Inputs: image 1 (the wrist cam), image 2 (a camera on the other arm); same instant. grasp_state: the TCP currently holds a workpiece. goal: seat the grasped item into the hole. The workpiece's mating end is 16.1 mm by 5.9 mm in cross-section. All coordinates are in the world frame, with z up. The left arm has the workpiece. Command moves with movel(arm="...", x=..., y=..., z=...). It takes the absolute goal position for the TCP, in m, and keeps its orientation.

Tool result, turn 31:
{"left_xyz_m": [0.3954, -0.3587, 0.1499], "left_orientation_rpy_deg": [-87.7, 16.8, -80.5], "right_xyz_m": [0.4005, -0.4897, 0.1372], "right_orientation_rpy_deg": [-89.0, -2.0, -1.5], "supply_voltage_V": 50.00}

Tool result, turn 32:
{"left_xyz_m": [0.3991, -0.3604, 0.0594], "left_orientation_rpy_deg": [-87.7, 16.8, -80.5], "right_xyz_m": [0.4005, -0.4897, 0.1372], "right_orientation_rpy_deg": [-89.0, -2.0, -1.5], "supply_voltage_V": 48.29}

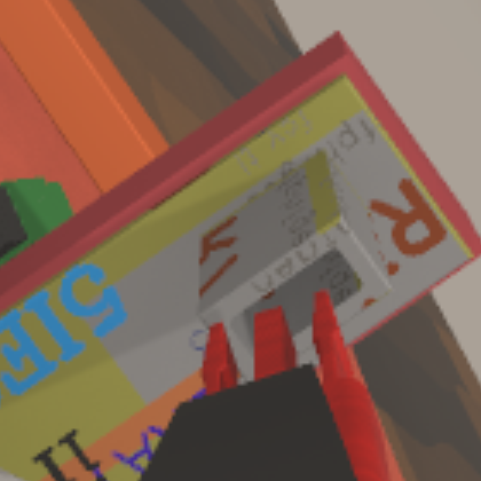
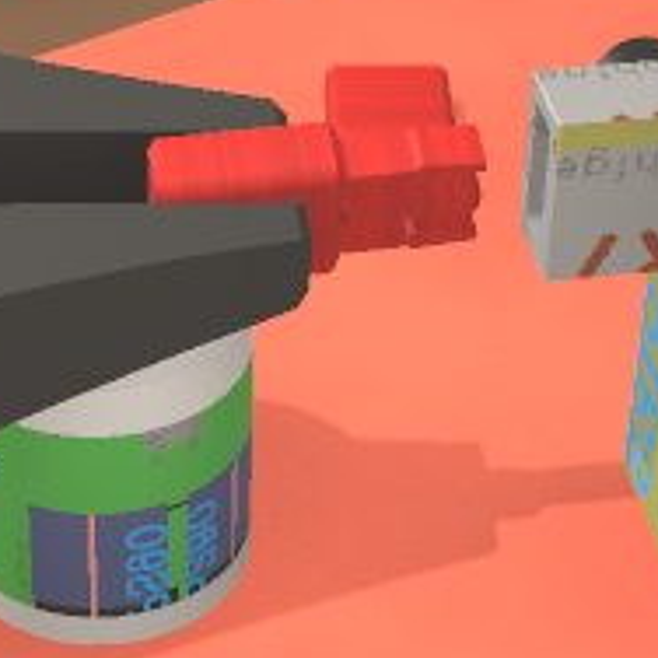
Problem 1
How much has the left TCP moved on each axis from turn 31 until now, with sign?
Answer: [0.0037, -0.0017, -0.0905]
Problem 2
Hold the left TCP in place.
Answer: movel(arm="left", x=0.3991, y=-0.3604, z=0.0594)
